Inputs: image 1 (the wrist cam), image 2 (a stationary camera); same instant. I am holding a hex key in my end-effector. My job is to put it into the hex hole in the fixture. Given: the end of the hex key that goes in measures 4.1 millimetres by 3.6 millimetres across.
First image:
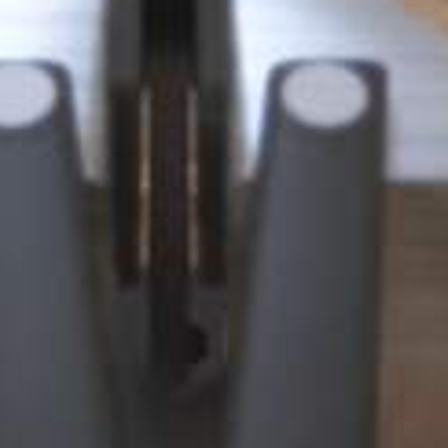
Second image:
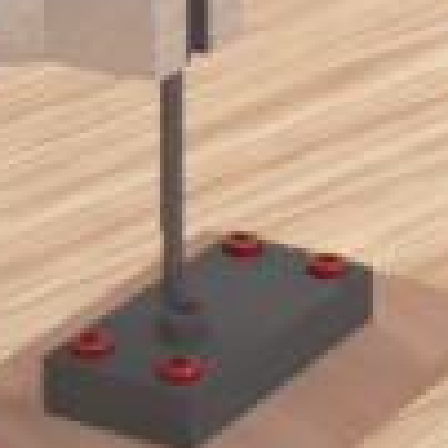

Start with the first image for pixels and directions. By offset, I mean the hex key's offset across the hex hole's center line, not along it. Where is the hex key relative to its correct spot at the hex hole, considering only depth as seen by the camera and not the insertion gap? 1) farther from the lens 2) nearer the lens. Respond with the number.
2
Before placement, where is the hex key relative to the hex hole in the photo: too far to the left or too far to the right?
It's too far to the left.
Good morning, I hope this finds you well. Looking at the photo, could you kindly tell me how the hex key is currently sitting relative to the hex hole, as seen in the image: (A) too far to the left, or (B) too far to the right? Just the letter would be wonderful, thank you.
A
